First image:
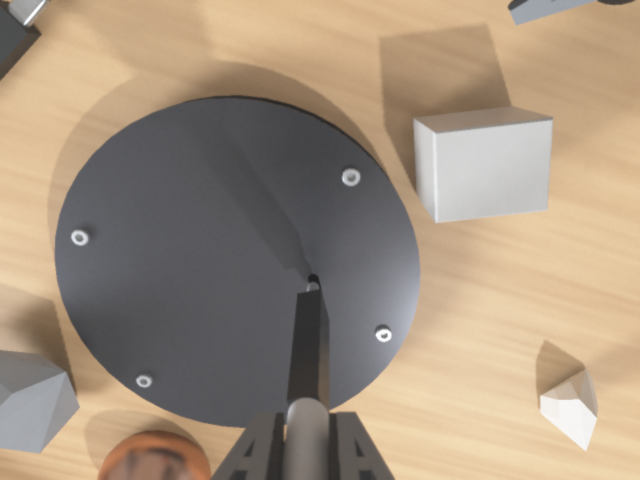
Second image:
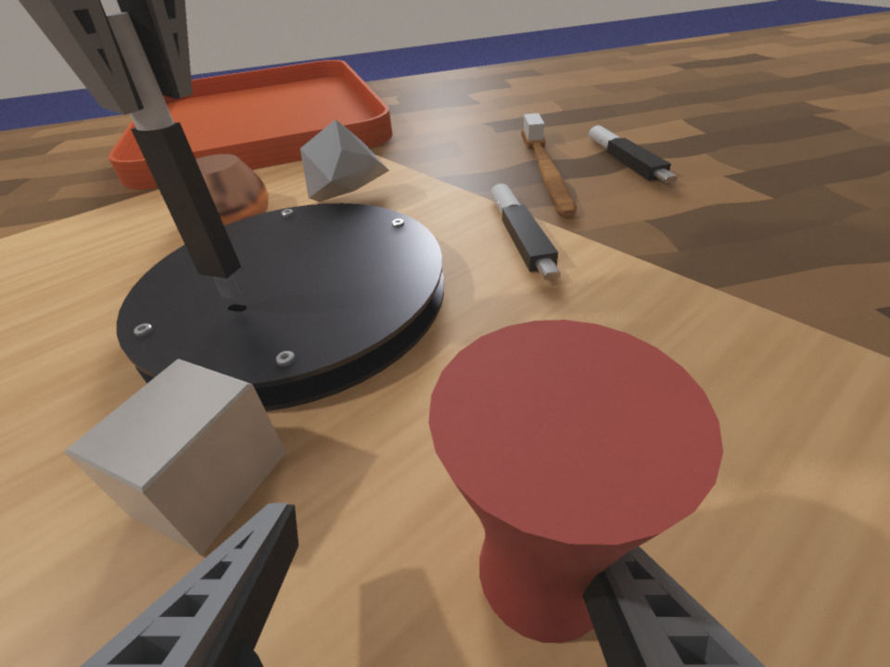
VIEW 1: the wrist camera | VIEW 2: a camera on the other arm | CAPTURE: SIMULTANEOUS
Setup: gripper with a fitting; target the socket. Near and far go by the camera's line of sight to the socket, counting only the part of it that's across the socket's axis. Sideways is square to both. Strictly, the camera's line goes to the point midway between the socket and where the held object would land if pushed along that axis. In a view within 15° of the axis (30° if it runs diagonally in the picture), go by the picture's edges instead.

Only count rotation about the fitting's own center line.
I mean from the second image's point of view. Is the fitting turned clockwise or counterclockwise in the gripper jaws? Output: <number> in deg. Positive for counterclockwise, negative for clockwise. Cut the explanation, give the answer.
12.9
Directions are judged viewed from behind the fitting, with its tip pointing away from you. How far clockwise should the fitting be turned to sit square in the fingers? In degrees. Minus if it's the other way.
12.9
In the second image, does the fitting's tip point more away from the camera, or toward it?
away
